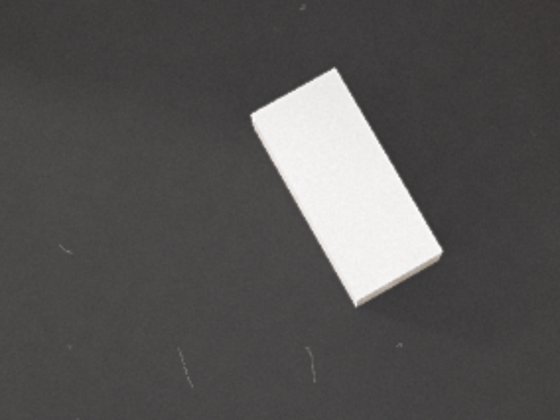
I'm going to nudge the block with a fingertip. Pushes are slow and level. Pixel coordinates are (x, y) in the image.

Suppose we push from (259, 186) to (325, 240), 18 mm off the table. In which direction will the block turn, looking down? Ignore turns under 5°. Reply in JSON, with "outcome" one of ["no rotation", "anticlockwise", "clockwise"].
{"outcome": "anticlockwise"}
